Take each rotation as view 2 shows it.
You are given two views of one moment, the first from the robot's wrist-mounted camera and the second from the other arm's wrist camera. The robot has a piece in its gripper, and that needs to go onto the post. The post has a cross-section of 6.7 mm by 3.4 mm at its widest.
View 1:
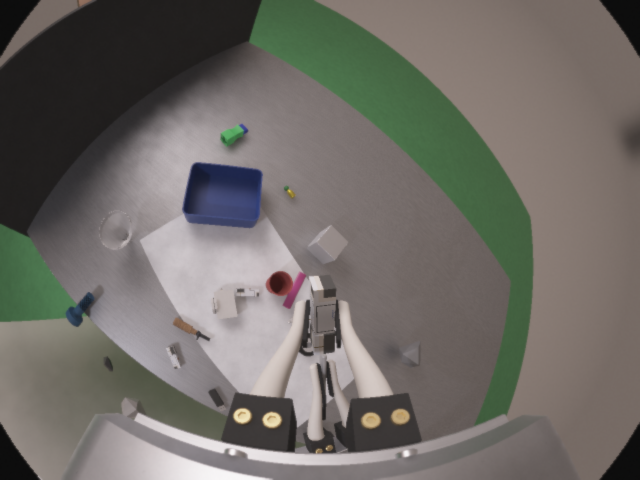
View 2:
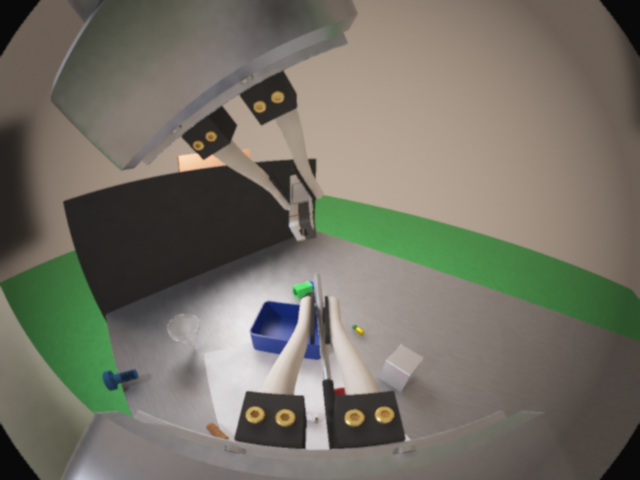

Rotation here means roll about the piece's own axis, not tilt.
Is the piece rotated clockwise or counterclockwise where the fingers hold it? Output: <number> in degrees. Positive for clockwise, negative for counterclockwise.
11
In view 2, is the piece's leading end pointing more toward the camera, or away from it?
Toward
